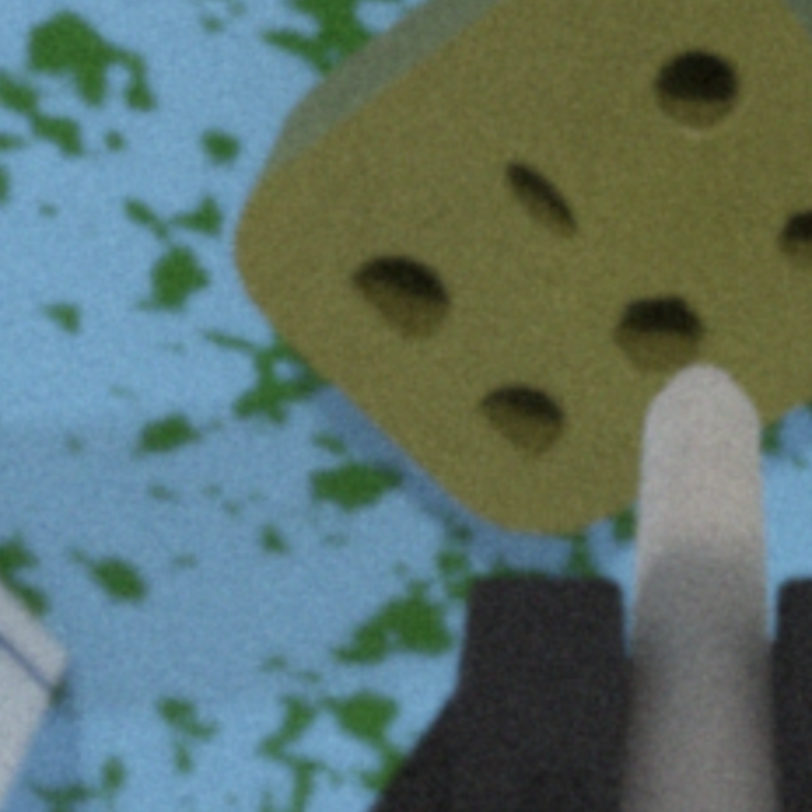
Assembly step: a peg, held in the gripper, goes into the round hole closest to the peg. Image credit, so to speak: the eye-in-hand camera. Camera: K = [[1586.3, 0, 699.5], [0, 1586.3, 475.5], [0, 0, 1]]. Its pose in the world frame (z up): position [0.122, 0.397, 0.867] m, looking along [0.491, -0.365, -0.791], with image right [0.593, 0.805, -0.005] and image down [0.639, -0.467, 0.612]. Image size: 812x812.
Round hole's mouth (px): (697, 93)
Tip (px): (702, 397)
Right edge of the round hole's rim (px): (740, 94)
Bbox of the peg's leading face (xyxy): [667, 365, 737, 427]
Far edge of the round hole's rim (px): (697, 133)
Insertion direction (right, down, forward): [0.00, -0.61, 0.79]
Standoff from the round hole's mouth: 0.037 m
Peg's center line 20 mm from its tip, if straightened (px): (700, 648)
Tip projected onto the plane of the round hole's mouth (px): (704, 109)
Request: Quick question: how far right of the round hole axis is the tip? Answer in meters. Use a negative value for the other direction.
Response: 0.000
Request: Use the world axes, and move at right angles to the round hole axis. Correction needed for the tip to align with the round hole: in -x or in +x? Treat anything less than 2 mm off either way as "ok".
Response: ok
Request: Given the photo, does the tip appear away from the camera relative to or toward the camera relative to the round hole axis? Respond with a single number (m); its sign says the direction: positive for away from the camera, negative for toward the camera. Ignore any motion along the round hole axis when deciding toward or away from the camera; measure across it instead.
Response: 0.001
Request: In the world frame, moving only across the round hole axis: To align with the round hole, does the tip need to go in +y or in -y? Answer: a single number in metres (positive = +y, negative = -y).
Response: 0.000
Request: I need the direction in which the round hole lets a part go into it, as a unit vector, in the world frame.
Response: [0.00, 0.00, -1.00]
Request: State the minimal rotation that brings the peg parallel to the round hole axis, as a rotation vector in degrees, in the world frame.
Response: [4, 6, 0]
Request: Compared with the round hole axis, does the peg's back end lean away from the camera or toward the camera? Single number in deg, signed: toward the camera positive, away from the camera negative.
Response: 7
